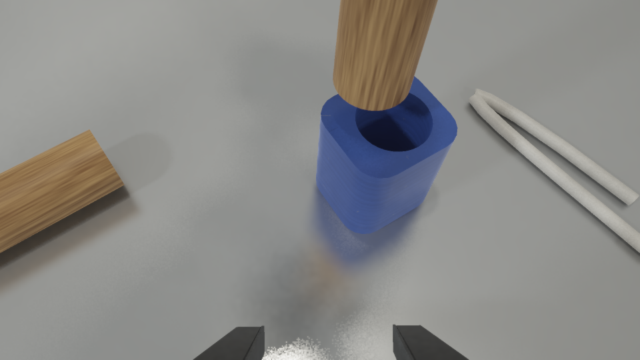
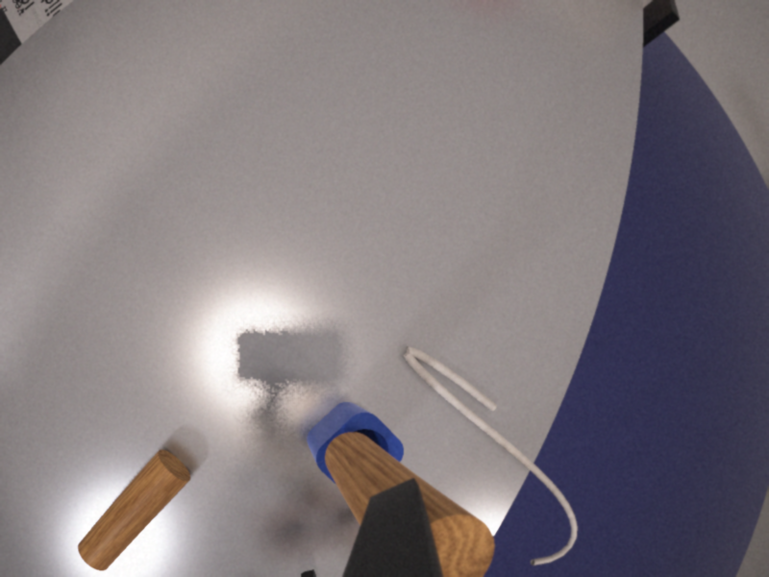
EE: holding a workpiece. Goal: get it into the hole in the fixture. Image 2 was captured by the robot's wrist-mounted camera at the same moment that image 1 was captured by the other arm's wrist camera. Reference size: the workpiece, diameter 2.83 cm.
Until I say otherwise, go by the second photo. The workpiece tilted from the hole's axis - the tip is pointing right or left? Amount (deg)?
0.0°
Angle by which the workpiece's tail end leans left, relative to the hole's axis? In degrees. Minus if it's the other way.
0.0
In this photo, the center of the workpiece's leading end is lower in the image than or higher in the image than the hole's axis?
Higher
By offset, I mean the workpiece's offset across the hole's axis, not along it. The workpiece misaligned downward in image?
No
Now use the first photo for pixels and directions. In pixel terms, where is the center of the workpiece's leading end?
[371, 79]
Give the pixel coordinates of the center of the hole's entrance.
[394, 118]
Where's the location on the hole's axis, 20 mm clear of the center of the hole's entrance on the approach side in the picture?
[404, 84]
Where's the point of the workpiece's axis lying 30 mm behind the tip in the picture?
[385, 14]
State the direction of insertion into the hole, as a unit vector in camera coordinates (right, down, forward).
[-0.04, 0.49, 0.87]
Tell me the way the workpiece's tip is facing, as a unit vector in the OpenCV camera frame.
[-0.04, 0.49, 0.87]
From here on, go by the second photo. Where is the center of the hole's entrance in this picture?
[364, 453]
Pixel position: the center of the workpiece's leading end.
[351, 457]
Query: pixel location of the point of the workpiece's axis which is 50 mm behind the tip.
[377, 487]
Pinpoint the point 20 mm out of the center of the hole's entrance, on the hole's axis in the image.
[373, 462]
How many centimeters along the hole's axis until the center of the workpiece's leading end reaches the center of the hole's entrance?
1.66 cm
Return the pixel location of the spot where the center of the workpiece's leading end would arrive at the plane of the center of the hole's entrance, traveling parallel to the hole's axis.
[345, 449]
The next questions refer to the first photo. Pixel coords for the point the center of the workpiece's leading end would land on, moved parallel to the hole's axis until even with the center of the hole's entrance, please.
[366, 107]
